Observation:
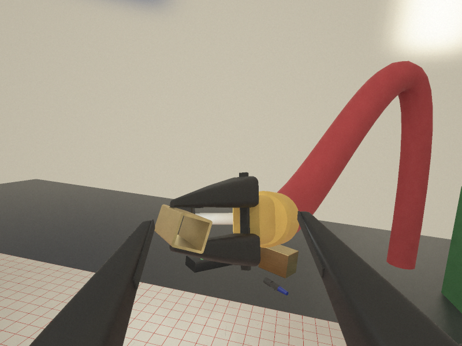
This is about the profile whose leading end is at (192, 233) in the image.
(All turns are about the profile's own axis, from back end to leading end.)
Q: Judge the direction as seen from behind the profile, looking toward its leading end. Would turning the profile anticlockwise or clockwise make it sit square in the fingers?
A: clockwise
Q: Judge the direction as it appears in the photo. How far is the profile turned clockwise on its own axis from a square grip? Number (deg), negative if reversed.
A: 16.2
